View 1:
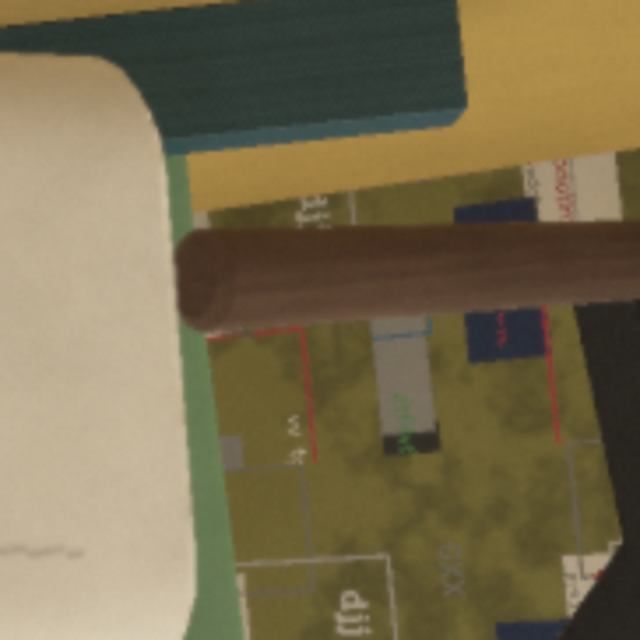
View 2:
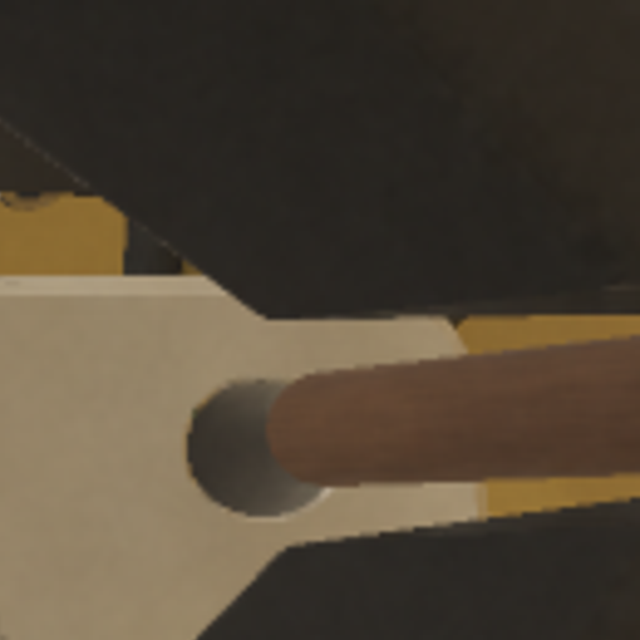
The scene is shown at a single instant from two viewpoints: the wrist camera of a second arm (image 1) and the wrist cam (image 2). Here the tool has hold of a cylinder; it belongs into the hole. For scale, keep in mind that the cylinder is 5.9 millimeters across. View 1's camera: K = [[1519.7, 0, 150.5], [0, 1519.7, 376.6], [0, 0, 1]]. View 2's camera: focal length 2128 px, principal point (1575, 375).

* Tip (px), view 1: (191, 281)
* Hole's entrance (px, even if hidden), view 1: (86, 288)
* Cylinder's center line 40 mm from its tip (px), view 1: (613, 260)
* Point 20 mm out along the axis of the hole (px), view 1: (361, 273)
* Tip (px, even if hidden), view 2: (323, 429)
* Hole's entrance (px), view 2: (266, 447)
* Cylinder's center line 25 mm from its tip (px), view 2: (572, 410)
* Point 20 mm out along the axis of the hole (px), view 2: (443, 407)
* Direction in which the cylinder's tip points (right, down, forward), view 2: [-0.79, 0.05, 0.61]
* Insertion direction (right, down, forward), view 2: [-0.79, 0.11, 0.61]
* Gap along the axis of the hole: 7 mm
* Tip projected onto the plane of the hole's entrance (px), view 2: (267, 442)
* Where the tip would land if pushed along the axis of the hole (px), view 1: (89, 286)
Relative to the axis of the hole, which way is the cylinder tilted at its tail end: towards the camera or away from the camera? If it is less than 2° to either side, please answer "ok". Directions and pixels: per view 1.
Away
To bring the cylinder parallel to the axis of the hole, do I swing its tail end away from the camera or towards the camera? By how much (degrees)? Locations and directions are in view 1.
Towards, 4°
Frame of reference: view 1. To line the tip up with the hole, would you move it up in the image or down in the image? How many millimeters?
0 mm
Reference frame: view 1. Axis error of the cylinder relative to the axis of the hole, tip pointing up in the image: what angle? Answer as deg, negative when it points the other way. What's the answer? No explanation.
0
